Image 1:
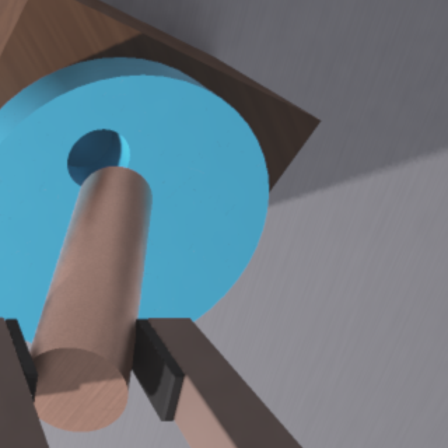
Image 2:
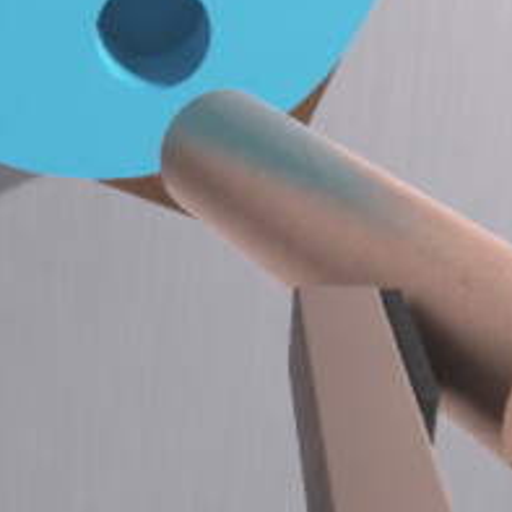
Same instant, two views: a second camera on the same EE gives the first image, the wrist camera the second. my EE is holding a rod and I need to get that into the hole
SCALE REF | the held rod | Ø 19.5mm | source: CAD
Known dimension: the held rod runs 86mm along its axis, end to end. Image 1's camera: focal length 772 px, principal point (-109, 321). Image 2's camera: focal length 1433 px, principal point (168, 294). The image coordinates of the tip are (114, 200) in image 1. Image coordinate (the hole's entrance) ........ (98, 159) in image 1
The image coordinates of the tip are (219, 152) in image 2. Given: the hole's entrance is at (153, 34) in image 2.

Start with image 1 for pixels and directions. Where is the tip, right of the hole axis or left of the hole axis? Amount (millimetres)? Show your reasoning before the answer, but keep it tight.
Tip at (114, 200), hole at (98, 159)
Gap along the axis ≈ 45.0 mm
Pushed straight in, it lands at (74, 145)
Its miss has a component of 25.6 px left
Scale that way ≈ 3.07 px/mm
Offset = 25.6 / 3.07 = 8.3 mm
Answer: 8.3 mm left
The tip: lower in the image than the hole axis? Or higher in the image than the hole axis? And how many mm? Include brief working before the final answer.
Tip at (114, 200), hole at (98, 159)
Gap along the axis ≈ 45.0 mm
Pushed straight in, it lands at (74, 145)
Its miss has a component of 15.1 px up in the image
Scale that way ≈ 3.02 px/mm
Offset = 15.1 / 3.02 = 5.0 mm
Answer: 5.0 mm higher
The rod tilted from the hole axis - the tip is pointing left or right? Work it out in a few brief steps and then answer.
Tip at (114, 200)
50 mm back along its center line: (94, 293)
If it were straight, that would be at (180, 290)
The difference has a component of 80.0 px left
At about 4.52 px/mm, that's 80.0 / 4.52 = 17.7 mm
Its rear end leans asin(17.7 / 50) = 21° that way, so its tip points right
Answer: Right
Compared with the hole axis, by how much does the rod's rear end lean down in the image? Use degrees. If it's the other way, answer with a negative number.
+2
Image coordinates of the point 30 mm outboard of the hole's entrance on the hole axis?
(125, 195)
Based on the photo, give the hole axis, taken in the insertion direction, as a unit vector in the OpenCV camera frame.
[-0.04, -0.53, 0.85]
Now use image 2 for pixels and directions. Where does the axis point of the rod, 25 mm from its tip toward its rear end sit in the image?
(298, 206)
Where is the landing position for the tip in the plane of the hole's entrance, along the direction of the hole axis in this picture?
(200, 61)
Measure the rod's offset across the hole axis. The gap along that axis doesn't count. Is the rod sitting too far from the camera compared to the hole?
Yes
